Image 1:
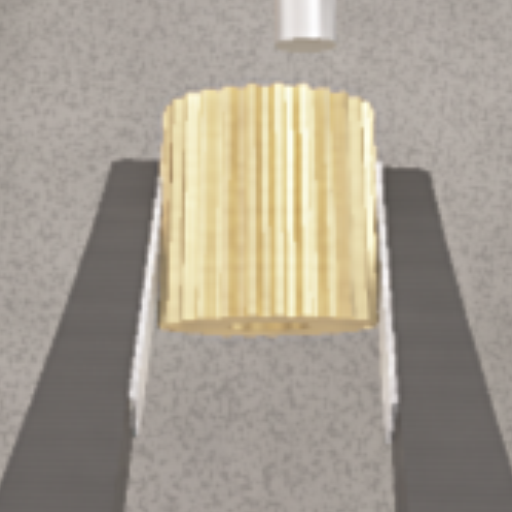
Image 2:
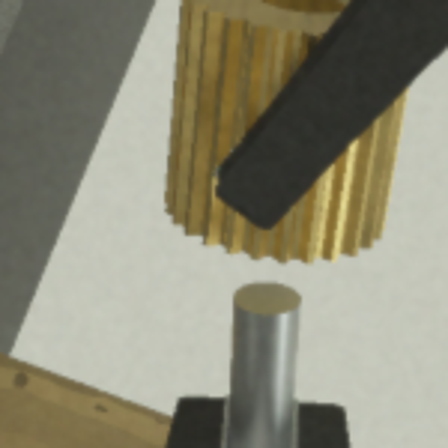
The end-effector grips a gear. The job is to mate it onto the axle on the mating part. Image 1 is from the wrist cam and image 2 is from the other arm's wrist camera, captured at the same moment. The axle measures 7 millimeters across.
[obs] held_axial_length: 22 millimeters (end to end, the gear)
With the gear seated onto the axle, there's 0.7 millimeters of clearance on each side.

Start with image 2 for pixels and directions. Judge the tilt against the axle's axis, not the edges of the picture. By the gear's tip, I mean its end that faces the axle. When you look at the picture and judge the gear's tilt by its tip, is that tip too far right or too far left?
The tip is too far left.

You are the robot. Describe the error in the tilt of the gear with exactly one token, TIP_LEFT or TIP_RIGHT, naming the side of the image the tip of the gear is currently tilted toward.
TIP_LEFT

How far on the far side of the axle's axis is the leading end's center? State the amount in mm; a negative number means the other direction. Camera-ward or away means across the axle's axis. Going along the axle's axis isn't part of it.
+4.2

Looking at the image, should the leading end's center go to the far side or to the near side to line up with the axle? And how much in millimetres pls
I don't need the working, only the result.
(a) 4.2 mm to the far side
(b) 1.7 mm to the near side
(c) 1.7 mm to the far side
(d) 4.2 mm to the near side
d

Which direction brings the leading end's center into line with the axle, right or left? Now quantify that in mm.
0.2 mm left

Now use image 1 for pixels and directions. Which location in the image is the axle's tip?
[305, 45]

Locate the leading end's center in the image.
[268, 113]

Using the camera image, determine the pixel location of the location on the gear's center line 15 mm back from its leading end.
[269, 255]

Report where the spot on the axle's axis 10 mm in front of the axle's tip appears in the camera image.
[307, 135]

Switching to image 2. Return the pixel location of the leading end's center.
[274, 212]

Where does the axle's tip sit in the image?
[267, 297]

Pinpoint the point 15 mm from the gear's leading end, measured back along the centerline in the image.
[292, 72]

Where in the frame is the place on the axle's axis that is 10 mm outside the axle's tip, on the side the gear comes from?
[272, 208]

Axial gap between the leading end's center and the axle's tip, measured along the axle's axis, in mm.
7.6 mm

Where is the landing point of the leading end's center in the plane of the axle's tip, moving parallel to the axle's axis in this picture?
[270, 278]

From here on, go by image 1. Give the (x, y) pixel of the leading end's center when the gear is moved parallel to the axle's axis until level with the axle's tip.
[267, 45]
